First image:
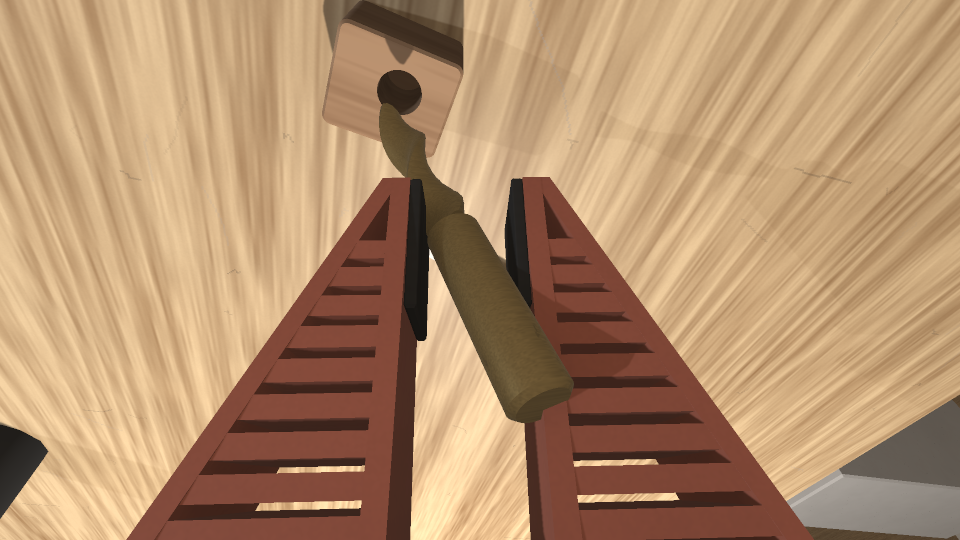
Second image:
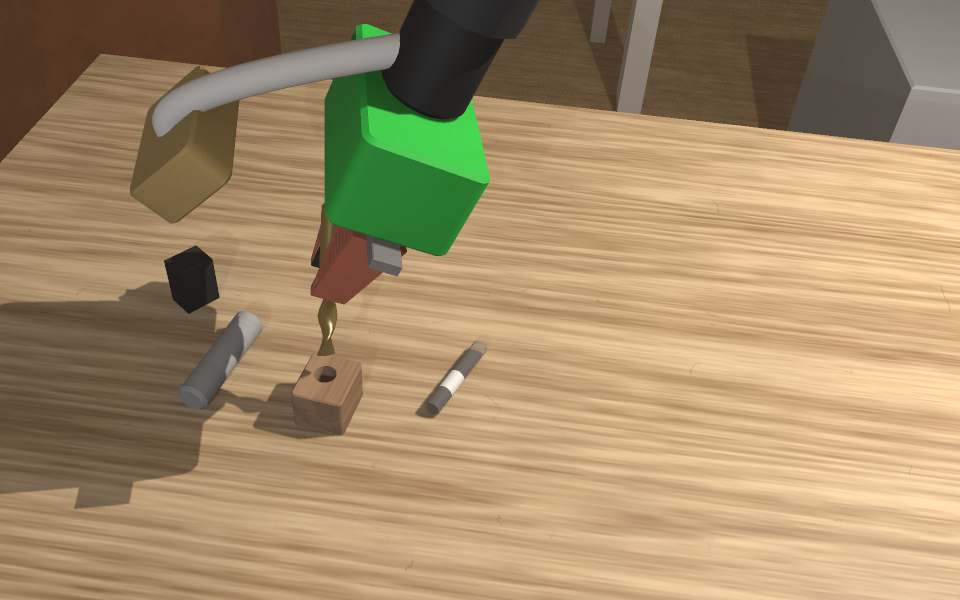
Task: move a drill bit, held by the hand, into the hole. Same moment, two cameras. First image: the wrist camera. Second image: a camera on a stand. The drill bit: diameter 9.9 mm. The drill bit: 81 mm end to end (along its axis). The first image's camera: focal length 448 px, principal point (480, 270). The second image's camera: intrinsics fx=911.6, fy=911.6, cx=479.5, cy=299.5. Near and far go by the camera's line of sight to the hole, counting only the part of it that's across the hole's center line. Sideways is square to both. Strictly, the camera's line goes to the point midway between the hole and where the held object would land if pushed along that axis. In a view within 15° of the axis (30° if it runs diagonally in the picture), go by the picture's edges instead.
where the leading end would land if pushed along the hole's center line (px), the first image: (400, 97)
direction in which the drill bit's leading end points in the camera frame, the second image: [-0.10, 0.92, 0.37]
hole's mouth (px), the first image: (399, 93)
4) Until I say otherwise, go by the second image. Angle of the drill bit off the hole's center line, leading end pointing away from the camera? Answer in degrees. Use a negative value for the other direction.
-20
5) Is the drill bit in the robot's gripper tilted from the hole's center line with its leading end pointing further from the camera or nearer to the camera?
nearer
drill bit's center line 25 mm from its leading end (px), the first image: (421, 174)
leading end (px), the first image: (393, 120)
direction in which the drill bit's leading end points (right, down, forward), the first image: [-0.37, -0.67, 0.64]
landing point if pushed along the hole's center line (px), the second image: (327, 374)
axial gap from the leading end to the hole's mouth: 15 mm
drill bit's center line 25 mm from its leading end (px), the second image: (327, 309)
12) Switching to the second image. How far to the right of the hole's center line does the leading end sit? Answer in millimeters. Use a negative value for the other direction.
1
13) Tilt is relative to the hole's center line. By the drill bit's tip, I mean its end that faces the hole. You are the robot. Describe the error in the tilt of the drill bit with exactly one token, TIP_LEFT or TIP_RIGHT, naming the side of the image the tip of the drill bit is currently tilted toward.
TIP_LEFT
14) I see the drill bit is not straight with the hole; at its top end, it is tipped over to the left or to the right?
It is tipped to the right.
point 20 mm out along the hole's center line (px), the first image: (390, 122)
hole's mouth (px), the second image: (325, 374)
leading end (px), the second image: (326, 353)
